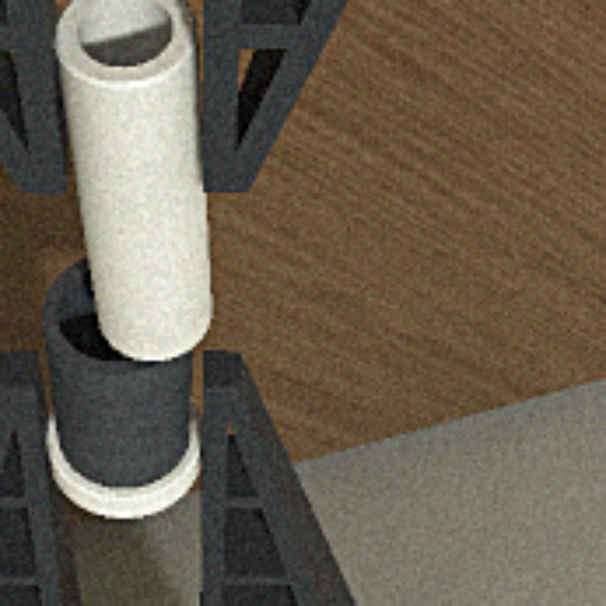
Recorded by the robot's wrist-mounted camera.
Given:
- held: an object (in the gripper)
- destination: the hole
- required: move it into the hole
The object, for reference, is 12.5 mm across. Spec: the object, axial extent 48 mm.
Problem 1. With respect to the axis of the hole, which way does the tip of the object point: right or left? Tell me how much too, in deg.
2° right
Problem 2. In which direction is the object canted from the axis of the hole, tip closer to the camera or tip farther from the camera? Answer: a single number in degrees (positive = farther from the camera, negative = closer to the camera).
4
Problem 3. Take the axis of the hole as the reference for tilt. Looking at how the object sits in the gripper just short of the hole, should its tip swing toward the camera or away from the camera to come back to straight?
Its tip should swing 4° toward the camera.
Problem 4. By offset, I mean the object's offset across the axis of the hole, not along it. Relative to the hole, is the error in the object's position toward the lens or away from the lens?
Toward the lens
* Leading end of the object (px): (154, 311)
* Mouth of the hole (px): (116, 311)
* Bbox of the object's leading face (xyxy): [98, 263, 211, 360]
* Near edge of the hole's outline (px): (118, 361)
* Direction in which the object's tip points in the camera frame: [0.04, 0.42, 0.91]
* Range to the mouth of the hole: 19.2 cm
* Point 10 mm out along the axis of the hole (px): (113, 258)
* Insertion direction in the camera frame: [0.00, 0.48, 0.88]
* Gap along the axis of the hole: 2.8 mm
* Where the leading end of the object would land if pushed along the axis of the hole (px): (155, 325)
